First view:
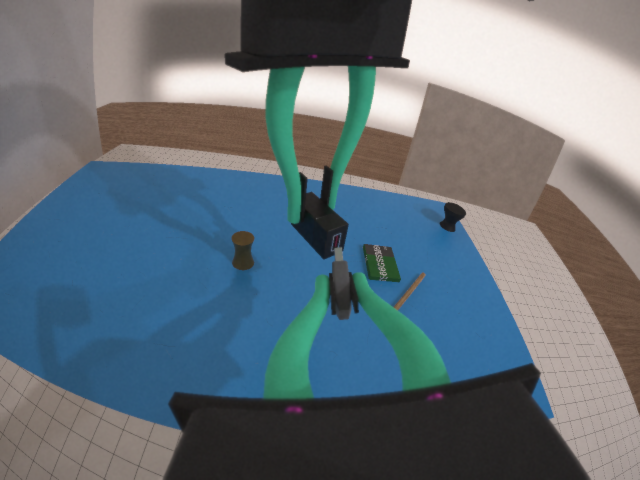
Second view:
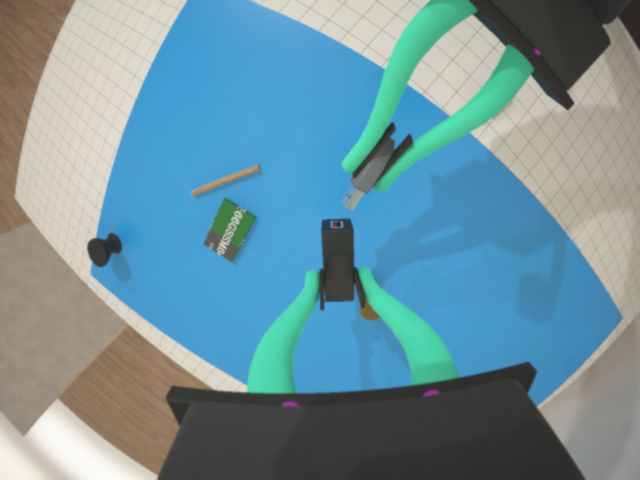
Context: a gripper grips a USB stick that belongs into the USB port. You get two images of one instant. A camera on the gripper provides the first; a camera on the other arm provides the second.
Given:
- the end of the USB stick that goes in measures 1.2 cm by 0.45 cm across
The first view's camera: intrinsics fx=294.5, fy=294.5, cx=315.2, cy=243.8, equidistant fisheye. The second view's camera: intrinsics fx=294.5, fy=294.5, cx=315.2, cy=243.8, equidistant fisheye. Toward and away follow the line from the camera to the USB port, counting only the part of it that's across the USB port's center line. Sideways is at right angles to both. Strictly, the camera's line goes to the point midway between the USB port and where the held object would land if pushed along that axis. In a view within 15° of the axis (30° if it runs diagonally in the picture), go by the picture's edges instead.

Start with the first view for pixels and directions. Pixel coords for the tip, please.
(338, 254)
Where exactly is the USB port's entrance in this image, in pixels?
(336, 242)
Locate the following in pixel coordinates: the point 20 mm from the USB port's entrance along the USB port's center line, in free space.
(356, 262)
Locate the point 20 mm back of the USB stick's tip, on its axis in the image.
(340, 279)
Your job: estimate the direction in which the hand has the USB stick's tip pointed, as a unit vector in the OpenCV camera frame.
[-0.02, -0.68, 0.73]
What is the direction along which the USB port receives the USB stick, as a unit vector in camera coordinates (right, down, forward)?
[-0.56, -0.59, 0.58]
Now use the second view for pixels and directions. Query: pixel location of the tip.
(346, 206)
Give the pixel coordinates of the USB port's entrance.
(336, 224)
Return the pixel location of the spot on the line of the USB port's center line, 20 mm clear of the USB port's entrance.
(335, 187)
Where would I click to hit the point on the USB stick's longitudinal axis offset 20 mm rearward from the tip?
(366, 175)
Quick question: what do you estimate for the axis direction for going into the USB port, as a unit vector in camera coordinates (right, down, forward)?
[0.06, 0.94, 0.33]
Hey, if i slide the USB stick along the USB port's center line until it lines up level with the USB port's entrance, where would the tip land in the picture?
(347, 223)
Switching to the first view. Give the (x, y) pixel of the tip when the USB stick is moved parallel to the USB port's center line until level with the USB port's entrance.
(328, 245)
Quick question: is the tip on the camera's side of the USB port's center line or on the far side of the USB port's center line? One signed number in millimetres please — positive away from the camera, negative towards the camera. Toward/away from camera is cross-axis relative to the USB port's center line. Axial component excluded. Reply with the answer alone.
-3.4
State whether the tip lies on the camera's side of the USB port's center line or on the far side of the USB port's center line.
Camera's side
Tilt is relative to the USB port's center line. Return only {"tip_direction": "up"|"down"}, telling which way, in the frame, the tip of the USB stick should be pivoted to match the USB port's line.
{"tip_direction": "down"}
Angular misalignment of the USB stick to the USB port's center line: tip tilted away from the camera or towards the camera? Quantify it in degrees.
21° away
